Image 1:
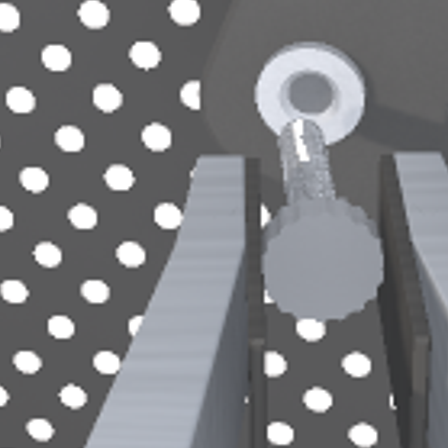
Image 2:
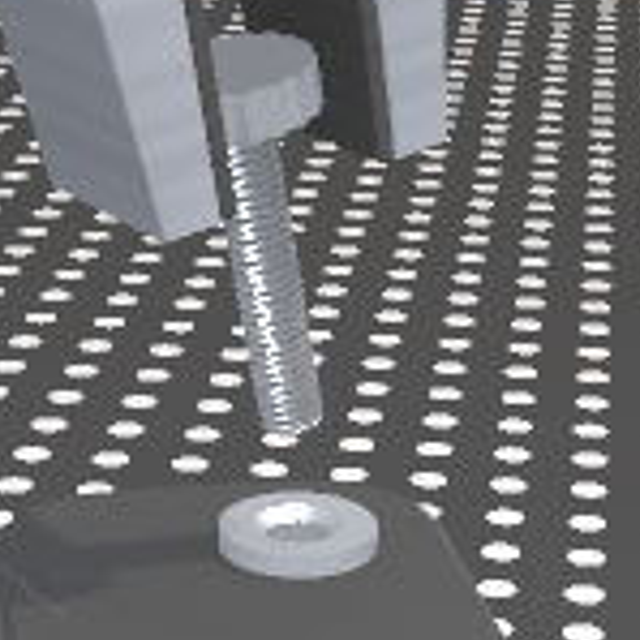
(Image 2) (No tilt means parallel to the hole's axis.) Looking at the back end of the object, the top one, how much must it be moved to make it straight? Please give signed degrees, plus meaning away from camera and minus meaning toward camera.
+6.5°
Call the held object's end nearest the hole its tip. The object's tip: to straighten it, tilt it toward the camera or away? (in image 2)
Toward, by 6.5°.
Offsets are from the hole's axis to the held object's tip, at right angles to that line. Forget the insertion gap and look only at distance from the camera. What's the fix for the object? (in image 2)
Move it toward the camera.
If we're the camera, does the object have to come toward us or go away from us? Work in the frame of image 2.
toward us
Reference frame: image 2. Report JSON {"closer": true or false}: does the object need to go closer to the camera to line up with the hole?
{"closer": true}
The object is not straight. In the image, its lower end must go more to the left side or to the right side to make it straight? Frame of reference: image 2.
left
